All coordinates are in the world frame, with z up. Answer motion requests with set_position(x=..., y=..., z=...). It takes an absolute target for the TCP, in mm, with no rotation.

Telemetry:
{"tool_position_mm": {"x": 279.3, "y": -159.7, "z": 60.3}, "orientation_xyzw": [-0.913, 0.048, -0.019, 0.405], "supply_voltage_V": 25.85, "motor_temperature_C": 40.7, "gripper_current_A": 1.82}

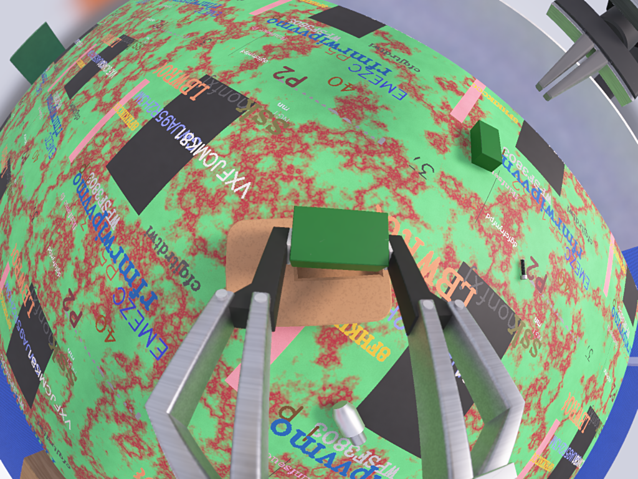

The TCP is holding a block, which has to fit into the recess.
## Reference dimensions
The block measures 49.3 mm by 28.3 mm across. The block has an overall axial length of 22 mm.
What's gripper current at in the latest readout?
1.82 A
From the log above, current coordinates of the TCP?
{"x": 279.3, "y": -159.7, "z": 60.3}
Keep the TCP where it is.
set_position(x=279.3, y=-159.7, z=60.3)
